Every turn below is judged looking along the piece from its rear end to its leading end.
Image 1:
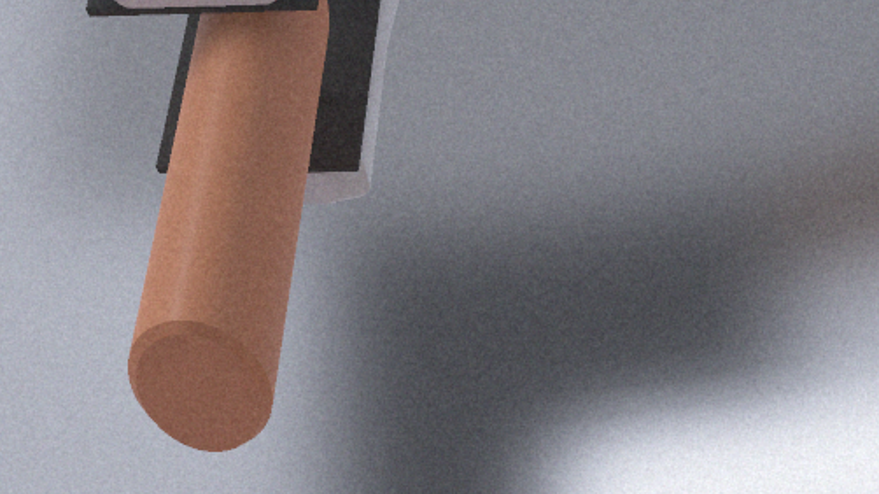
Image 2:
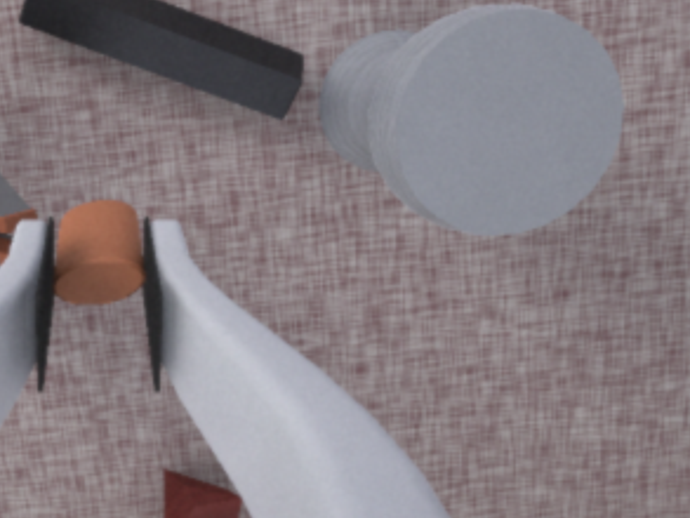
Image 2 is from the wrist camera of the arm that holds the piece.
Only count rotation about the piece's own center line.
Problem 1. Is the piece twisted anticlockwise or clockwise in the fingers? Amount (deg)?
anticlockwise, 9 degrees
